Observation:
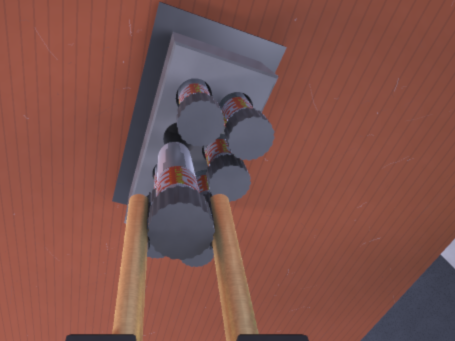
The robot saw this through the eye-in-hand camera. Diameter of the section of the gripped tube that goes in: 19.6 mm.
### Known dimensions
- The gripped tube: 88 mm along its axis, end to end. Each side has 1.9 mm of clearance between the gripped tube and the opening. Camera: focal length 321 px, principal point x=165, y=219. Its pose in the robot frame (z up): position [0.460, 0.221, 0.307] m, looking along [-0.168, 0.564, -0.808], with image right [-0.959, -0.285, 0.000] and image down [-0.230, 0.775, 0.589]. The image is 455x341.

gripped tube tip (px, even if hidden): x=174, y=157
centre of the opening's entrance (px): x=180, y=138
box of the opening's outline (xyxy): [163, 122, 197, 154]
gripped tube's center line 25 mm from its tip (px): x=175, y=172
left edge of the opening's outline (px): x=163, y=140
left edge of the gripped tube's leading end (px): x=159, y=158
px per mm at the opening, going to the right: 1.5
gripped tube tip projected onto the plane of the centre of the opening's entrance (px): x=173, y=136

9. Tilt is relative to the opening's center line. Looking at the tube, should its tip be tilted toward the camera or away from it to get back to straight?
toward

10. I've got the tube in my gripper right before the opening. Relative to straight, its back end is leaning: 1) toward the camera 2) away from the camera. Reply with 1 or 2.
1

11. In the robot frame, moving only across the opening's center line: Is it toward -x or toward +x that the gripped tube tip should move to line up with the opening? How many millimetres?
5 mm -x

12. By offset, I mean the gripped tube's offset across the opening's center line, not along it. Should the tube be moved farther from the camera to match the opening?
Yes

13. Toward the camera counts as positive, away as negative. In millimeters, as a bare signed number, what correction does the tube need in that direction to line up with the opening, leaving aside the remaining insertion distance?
-2

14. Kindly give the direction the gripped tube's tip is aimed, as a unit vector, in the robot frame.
[-0.03, 0.13, -0.99]

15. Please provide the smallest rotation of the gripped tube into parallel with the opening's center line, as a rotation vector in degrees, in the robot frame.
[-7, -2, 0]

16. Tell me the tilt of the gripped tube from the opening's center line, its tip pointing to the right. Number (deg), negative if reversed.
-0.9
